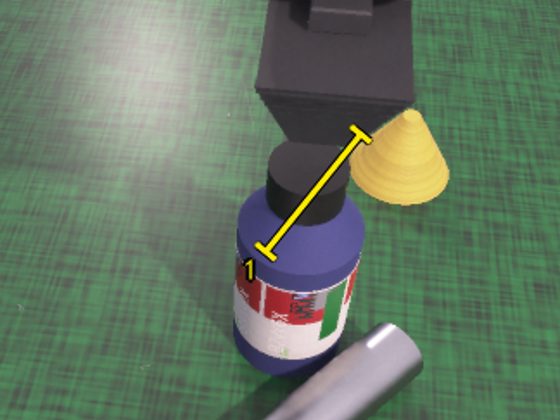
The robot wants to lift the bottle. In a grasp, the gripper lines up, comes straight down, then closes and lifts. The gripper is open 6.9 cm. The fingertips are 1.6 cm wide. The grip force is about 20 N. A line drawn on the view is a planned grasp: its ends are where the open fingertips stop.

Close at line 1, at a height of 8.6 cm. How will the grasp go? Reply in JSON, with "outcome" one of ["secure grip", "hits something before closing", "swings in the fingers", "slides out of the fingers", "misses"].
{"outcome": "secure grip"}
